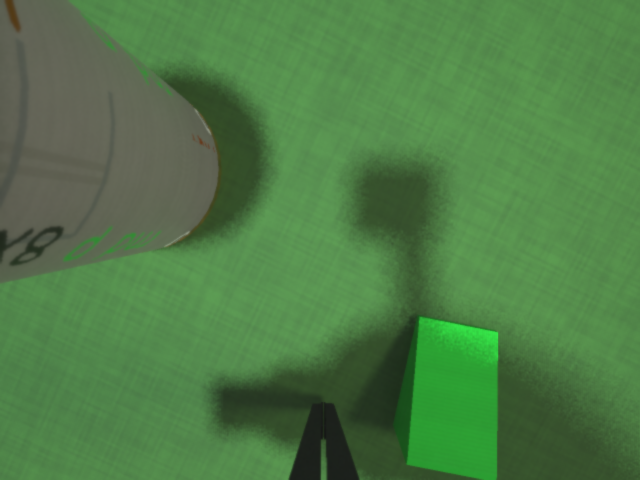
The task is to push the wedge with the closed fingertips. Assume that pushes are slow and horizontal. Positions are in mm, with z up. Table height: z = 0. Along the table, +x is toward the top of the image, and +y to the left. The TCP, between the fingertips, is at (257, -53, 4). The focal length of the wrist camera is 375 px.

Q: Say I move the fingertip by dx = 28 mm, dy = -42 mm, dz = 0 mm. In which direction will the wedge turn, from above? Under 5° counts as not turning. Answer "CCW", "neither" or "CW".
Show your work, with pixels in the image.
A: The push goes from (323, 408) to (427, 341).
In the image, it goes mostly right.
The center of mass is at (446, 402). Projected to the push's height, it's at (443, 397).
The push's line passes above the center of mass.
Pushing right, above the center of mass, turns it clockwise.
Answer: CW
